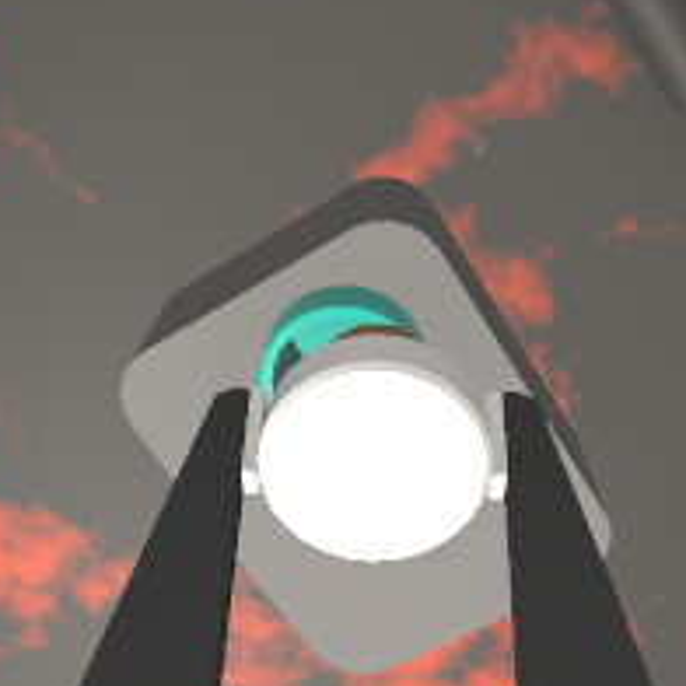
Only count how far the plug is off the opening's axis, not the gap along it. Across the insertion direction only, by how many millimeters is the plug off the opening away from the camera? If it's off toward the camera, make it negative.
-1 mm
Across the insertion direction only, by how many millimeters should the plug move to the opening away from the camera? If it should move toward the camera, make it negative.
+1 mm
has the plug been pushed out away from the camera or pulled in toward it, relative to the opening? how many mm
pulled in toward the camera, 1 mm
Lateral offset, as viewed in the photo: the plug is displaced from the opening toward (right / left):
Right
